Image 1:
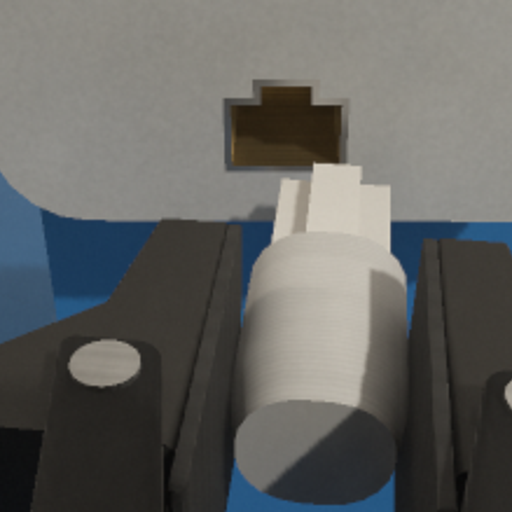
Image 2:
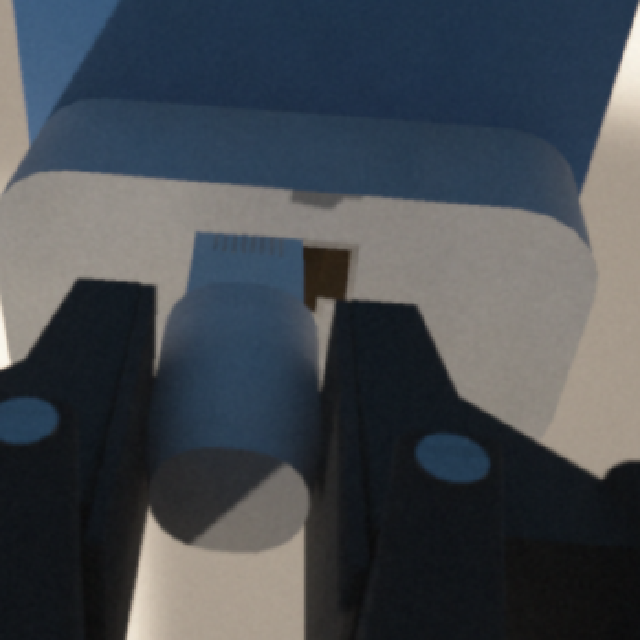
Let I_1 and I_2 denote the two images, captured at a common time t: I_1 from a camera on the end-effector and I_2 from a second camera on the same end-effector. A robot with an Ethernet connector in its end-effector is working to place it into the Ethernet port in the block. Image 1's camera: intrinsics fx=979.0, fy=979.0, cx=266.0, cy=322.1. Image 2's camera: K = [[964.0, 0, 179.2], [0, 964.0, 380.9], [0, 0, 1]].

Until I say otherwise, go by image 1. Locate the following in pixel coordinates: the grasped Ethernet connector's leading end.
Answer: (334, 207)

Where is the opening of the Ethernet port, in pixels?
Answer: (285, 136)

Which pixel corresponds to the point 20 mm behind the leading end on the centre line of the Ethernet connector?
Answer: (325, 319)

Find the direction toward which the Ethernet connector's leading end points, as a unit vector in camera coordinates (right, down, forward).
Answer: [0.10, -0.62, 0.78]

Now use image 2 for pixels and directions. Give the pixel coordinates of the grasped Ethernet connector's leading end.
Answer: (246, 260)

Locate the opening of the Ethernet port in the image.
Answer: (296, 270)

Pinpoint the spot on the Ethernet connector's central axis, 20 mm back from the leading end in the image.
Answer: (238, 370)

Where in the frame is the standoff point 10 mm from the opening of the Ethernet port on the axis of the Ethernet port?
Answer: (288, 322)

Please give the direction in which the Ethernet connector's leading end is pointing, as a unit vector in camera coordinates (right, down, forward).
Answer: [0.10, -0.62, 0.78]

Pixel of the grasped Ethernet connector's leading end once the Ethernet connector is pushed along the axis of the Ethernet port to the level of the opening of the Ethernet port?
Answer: (254, 227)

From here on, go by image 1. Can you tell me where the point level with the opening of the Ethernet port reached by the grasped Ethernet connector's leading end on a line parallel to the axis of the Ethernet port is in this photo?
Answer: (331, 180)

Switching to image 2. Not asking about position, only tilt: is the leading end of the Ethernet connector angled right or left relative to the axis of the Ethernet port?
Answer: Left

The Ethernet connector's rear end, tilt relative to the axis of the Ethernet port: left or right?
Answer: Right

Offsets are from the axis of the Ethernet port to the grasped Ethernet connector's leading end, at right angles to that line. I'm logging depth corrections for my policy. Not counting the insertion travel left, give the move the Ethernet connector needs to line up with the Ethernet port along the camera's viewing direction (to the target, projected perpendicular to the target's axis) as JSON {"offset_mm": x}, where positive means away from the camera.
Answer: {"offset_mm": 4.9}

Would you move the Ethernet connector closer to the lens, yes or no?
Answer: No

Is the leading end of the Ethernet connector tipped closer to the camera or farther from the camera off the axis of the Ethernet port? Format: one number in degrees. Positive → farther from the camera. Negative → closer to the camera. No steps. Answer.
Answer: +3.9

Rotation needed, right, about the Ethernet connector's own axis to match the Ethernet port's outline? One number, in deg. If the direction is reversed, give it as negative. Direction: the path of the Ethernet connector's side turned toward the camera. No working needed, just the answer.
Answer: -1.8

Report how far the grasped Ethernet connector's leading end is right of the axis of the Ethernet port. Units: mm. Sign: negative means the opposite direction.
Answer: -5.8

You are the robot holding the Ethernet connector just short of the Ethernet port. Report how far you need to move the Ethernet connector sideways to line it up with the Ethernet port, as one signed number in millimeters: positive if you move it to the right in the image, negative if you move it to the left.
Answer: +5.8 mm

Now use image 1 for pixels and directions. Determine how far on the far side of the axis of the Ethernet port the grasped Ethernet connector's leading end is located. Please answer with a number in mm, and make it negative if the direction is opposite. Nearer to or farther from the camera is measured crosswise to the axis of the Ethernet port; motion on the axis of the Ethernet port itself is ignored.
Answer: +5.8

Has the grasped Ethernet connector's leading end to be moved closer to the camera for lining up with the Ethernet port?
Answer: Yes
